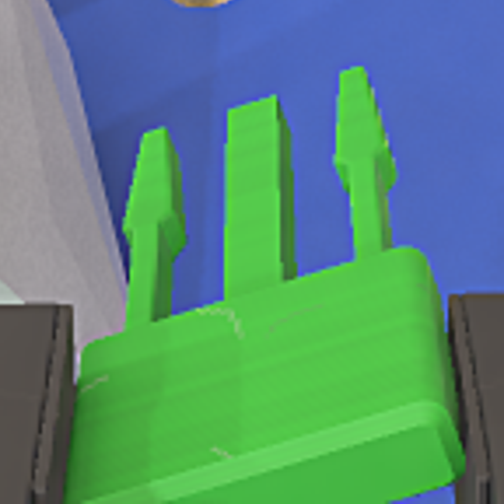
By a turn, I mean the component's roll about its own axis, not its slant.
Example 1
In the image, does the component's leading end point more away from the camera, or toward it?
Away
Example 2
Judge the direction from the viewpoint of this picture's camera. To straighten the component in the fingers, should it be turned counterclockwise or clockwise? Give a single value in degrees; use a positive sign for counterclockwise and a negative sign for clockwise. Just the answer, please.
-18
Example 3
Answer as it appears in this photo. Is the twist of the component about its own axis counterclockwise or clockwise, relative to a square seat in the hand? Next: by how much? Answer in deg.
18 degrees counterclockwise
